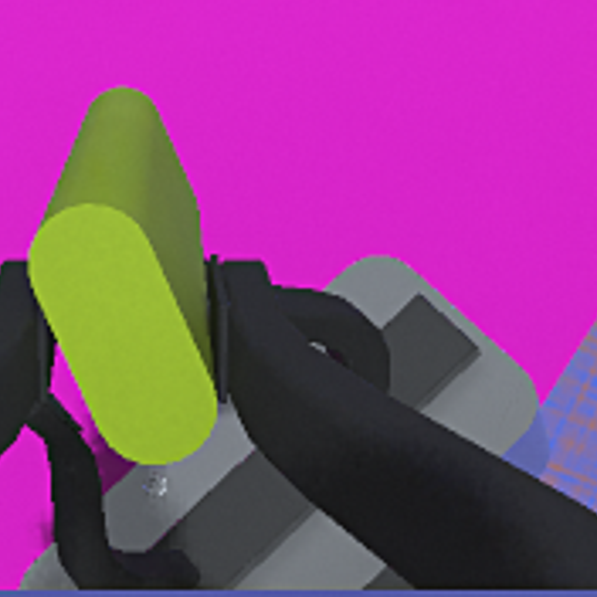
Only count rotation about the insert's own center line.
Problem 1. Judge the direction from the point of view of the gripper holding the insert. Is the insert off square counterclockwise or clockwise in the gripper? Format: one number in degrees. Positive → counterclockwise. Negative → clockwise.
24
